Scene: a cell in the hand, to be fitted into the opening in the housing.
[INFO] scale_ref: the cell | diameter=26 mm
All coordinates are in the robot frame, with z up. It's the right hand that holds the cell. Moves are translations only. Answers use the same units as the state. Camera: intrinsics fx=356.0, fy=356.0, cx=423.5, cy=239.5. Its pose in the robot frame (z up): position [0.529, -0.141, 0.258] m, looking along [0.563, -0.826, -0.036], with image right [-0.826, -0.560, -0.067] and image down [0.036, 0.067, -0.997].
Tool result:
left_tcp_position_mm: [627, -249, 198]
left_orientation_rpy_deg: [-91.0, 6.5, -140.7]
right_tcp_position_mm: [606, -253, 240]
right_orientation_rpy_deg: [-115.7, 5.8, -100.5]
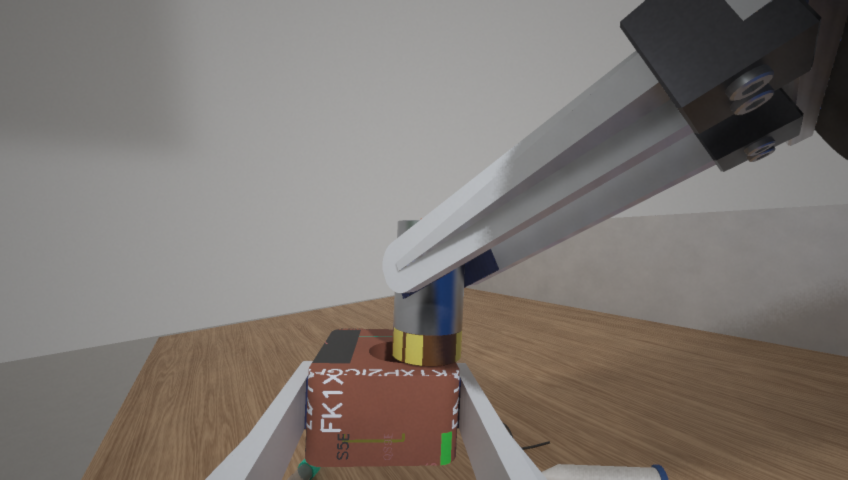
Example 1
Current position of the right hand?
[606, -253, 240]
